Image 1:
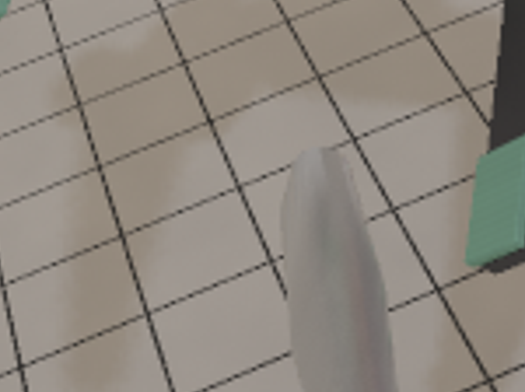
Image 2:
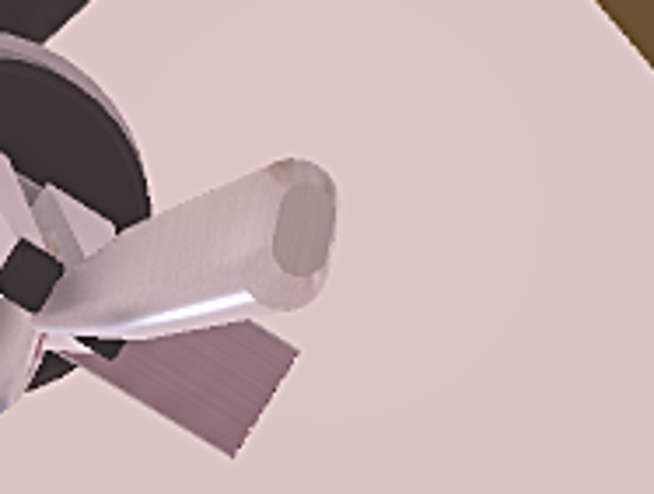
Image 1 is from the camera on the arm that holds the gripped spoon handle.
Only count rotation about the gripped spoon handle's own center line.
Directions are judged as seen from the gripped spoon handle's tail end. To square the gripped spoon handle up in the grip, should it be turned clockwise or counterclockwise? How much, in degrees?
Counterclockwise, 18°
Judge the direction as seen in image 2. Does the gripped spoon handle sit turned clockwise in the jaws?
No
